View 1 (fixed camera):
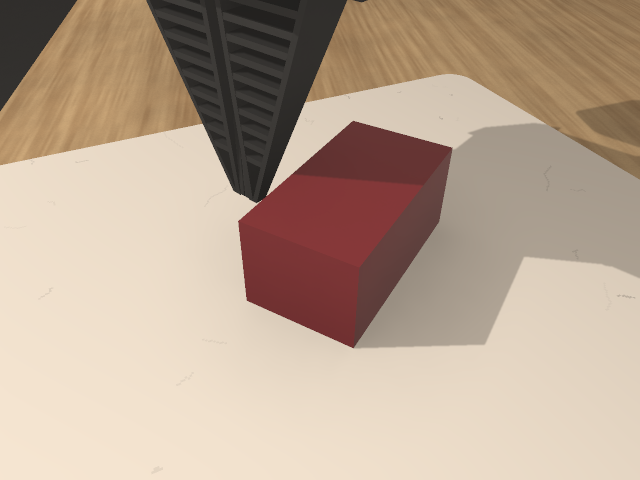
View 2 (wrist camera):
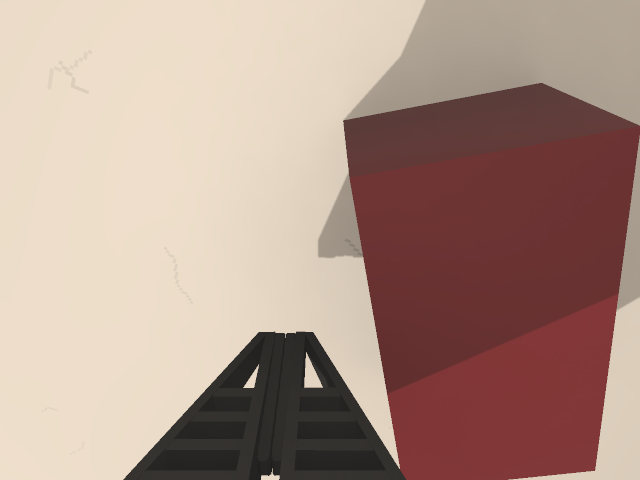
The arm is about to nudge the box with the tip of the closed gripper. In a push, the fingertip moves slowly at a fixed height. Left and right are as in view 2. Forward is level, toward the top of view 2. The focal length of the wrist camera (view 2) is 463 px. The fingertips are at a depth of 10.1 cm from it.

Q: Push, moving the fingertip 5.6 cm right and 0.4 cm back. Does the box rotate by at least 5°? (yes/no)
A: yes

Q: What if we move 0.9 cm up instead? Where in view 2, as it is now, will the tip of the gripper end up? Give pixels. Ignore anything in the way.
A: [283, 368]
